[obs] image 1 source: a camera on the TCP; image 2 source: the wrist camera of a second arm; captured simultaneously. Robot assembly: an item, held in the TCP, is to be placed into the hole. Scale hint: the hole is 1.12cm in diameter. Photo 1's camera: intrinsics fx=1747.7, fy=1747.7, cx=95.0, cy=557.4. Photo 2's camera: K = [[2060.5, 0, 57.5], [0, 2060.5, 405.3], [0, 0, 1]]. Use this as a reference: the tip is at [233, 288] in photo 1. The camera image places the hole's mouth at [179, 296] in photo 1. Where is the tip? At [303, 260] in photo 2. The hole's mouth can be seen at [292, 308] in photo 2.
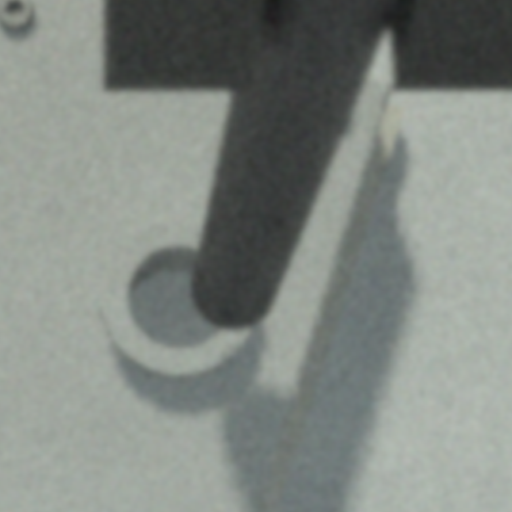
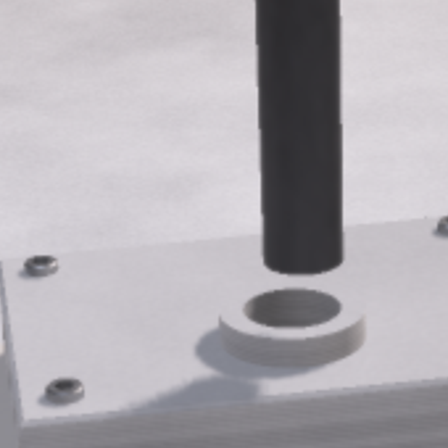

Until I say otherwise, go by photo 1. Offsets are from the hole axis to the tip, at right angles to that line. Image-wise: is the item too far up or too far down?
Too far down

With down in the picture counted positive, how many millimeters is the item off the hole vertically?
1 mm
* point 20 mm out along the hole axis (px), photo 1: [189, 243]

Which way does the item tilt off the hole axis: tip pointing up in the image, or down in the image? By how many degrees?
0 degrees
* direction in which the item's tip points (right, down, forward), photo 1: [0.00, 0.10, 0.99]
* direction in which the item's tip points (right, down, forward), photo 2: [0.07, 0.89, 0.44]

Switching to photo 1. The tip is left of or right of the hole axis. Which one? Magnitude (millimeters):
right, 5 mm

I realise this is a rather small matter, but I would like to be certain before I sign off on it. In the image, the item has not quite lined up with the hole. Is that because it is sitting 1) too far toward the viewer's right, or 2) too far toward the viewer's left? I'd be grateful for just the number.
1
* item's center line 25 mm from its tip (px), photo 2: [298, 37]
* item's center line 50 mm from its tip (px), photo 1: [287, 113]
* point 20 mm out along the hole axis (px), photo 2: [287, 140]
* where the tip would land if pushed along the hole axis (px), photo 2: [304, 326]
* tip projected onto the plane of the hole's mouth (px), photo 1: [227, 307]
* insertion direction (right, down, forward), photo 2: [0.07, 0.89, 0.44]
